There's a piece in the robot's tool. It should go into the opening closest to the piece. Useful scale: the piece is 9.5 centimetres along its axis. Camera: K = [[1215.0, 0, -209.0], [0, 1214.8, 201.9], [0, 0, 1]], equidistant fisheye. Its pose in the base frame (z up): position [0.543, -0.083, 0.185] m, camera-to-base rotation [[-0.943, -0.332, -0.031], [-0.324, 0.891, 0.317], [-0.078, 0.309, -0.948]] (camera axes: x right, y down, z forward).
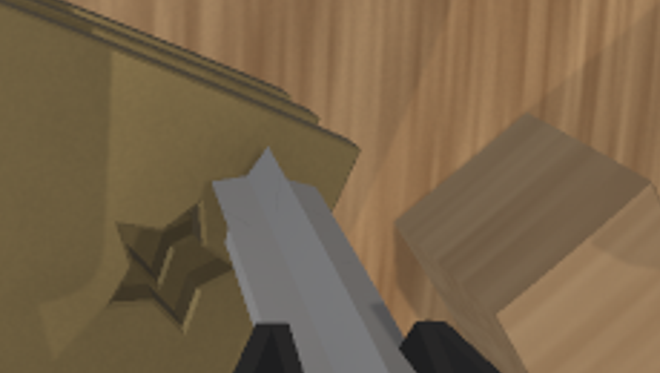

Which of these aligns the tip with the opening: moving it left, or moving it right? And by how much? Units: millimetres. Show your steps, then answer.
Tip at [262, 201], opening at [171, 267]
Gap along the axis ≈ 3.5 mm
Pushed straight in, it lands at [254, 192]
Its miss has a component of 74.9 px right
Scale that way ≈ 7.2 px/mm
Offset = 74.9 / 7.2 = 10.4 mm
Answer: 10.4 mm left
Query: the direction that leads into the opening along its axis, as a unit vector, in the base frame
[0.00, 0.00, -1.00]
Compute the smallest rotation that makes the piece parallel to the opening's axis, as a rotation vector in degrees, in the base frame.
[4, -7, 0]
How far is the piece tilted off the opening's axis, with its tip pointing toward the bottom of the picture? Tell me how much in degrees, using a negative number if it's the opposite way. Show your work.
Tip at [262, 201]
30 mm back along its center line: [305, 294]
If it were straight, that would be at [340, 288]
The difference has a component of 7.0 px toward the bottom of the picture
At about 8.91 px/mm, that's 7.0 / 8.91 = 0.8 mm
Its tail end leans asin(0.8 / 30) = 2° that way, so its tip points toward the top of the picture
Answer: -2
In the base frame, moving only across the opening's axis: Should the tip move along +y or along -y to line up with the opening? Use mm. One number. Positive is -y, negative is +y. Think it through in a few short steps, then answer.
Move right ≈ -10.4 mm, along [-0.95, -0.32, 0.00]
Move toward the bottom of the picture ≈ 10.6 mm, along [-0.32, 0.95, 0.00]
y: -10.4 × -0.32 + 10.6 × 0.95 = 13.4 mm
Answer: -13.4
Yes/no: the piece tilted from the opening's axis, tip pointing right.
yes
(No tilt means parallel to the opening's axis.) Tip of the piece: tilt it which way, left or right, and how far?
7° to the left
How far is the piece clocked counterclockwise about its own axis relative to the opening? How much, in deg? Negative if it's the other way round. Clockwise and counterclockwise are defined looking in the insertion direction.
20
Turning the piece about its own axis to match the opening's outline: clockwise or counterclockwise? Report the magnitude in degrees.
20° clockwise
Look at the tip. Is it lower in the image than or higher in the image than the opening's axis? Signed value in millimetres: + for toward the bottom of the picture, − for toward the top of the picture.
-10.6
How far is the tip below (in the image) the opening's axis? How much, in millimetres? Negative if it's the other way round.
-10.6
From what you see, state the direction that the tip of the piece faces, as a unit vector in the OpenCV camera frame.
[0.21, -0.33, 0.92]
